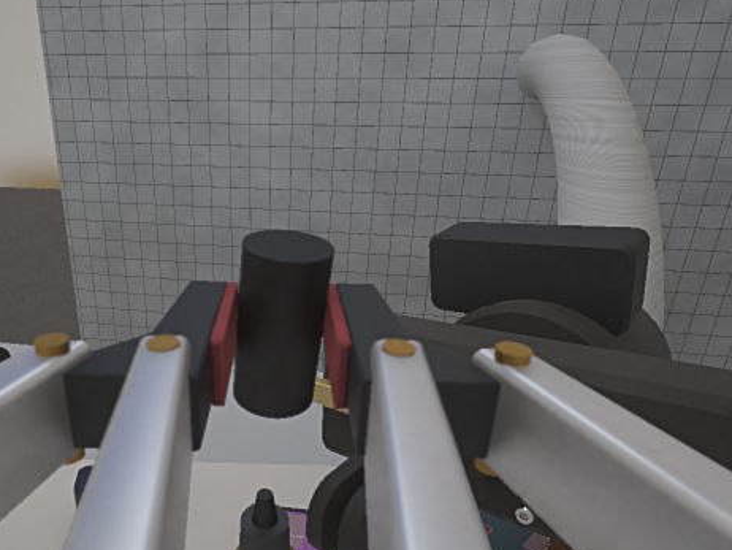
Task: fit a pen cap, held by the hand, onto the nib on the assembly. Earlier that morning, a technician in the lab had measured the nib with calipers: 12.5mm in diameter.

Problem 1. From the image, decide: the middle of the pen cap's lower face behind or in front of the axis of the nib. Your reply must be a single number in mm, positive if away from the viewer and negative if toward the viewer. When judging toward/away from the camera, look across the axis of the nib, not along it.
1
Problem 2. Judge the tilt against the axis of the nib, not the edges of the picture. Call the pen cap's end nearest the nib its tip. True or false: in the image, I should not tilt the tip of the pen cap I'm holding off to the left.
True
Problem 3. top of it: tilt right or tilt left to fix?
left
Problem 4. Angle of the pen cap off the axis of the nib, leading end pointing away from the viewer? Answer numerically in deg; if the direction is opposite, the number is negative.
5
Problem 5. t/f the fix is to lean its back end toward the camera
false
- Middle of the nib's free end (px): [265, 493]
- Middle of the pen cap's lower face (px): [272, 394]
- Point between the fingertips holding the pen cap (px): [281, 309]
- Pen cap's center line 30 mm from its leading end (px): [286, 261]
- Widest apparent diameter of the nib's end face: 17 px
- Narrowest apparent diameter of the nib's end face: 11 px
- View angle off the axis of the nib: 50 degrees
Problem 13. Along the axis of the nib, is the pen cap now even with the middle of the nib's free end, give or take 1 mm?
No
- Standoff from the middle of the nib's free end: 25 mm
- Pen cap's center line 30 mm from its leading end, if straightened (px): [274, 256]
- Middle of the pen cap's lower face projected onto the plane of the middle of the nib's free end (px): [271, 491]
